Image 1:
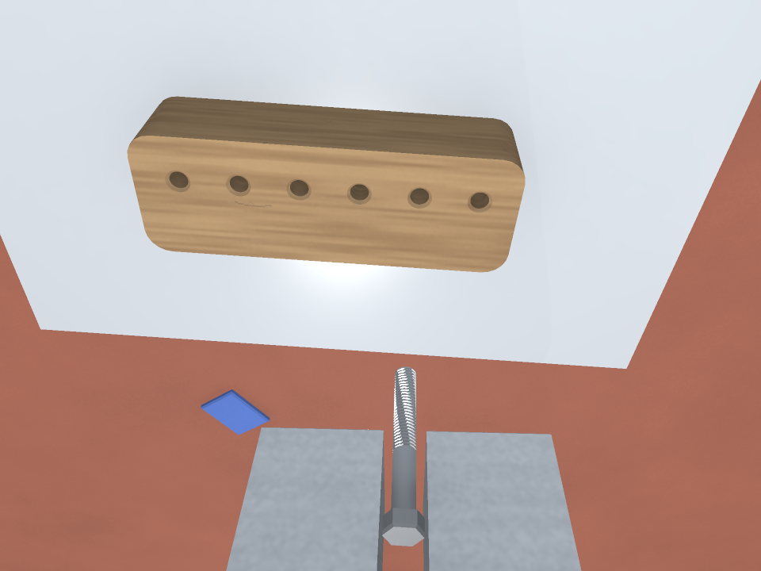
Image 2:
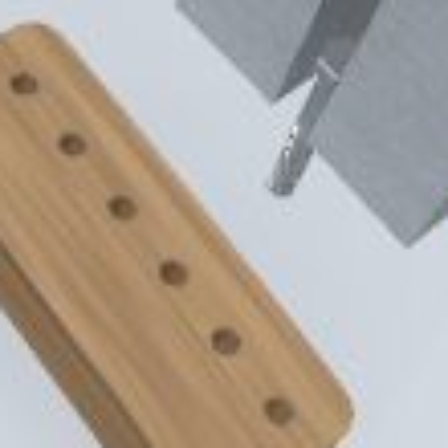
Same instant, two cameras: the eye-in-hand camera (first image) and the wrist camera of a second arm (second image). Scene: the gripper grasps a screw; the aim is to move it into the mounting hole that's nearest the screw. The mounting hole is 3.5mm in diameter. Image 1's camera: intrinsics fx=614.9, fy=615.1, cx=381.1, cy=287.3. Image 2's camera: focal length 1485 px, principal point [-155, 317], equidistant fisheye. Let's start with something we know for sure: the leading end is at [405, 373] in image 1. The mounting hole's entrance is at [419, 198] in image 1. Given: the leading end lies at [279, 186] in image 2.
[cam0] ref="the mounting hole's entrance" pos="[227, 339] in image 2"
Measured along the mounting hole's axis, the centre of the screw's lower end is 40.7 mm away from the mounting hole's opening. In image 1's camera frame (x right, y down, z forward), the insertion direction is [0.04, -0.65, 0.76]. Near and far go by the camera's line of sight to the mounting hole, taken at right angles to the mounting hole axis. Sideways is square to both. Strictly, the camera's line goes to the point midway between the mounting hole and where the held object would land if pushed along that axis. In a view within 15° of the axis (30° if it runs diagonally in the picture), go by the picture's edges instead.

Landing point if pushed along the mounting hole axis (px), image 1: [407, 212]
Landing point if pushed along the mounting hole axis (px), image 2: [198, 340]

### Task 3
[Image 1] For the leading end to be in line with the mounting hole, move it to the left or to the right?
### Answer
Right

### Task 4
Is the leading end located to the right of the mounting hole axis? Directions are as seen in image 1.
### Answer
No

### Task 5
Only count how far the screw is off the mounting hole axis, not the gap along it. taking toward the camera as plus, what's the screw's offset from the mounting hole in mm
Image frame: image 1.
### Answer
-3.1 mm

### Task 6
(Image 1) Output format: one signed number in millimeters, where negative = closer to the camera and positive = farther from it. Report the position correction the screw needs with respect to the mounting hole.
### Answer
-3.1
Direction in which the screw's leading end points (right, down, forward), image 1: [0.04, -0.65, 0.76]
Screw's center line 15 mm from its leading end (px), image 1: [404, 466]
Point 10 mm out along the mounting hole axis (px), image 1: [420, 228]
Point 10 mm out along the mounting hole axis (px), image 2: [246, 307]
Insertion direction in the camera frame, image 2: [0.01, 0.40, 0.92]
